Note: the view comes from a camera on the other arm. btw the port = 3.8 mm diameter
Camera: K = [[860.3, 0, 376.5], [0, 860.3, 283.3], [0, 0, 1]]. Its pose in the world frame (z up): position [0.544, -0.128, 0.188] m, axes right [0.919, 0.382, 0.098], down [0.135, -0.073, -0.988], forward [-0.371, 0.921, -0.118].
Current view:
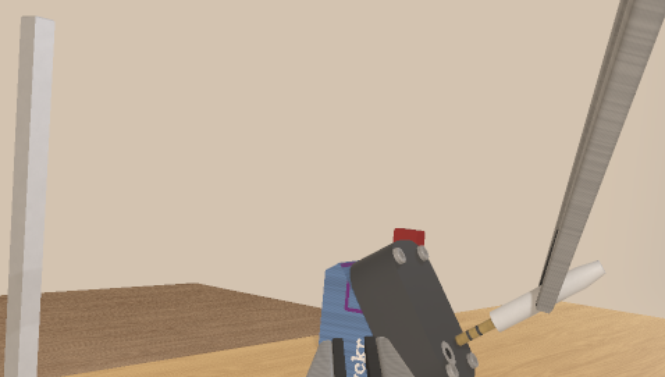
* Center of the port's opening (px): (448, 353)
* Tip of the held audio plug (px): (457, 341)
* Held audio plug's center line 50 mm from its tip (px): (599, 268)
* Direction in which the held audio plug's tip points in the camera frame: [-0.83, 0.46, 0.30]
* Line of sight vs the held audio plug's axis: 76°
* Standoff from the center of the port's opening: 1.8 mm
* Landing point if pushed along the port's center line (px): (452, 343)
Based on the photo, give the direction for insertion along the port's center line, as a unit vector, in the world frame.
[-0.84, 0.00, -0.54]
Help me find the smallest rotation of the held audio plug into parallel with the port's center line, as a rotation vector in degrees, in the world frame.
[2, 3, -4]
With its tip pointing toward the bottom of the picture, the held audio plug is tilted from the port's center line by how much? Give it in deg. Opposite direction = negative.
3
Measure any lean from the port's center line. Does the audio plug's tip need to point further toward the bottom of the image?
No
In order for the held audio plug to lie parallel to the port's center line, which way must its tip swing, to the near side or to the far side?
Far side
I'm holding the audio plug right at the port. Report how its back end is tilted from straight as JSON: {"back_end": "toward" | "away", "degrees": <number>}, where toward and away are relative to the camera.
{"back_end": "away", "degrees": 4}
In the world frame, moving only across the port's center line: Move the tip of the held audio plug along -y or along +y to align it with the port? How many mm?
-y, 7.0 mm
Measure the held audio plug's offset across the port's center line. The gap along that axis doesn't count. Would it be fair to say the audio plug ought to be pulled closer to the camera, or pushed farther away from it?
pulled
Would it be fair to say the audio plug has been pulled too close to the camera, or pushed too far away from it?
pushed
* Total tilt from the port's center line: 5°
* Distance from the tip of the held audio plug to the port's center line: 7.3 mm
